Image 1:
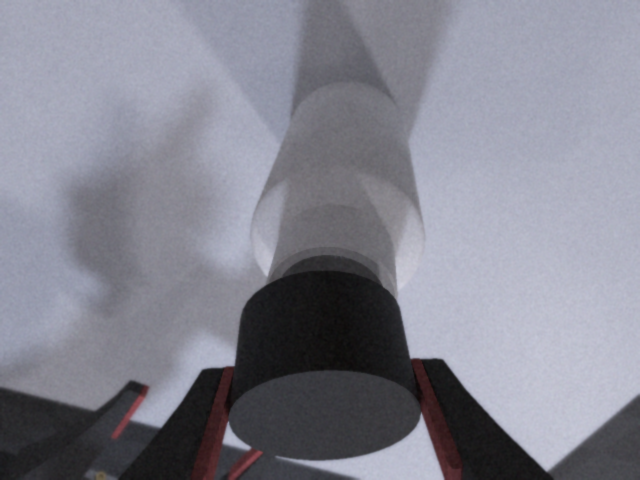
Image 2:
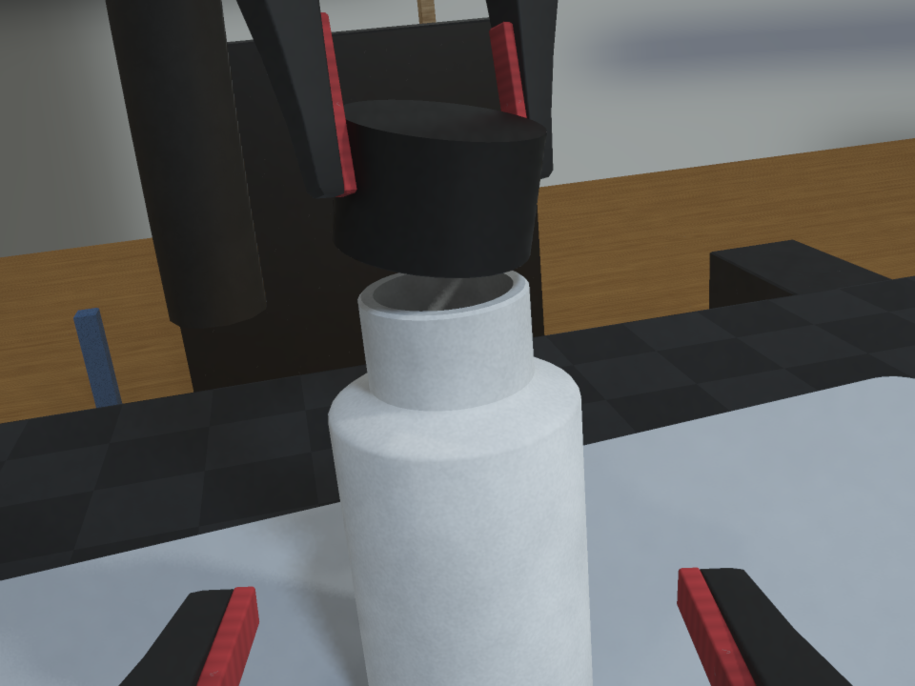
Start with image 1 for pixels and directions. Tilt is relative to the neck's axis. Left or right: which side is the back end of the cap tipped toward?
Right
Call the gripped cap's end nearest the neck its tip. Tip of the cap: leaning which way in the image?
Left
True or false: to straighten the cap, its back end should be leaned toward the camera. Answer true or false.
true
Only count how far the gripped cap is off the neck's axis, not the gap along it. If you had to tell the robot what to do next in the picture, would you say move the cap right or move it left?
I'd say move it right.
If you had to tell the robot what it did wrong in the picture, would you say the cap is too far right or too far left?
I'd say it's too far left.
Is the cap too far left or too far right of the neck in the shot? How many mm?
Left, 2 mm
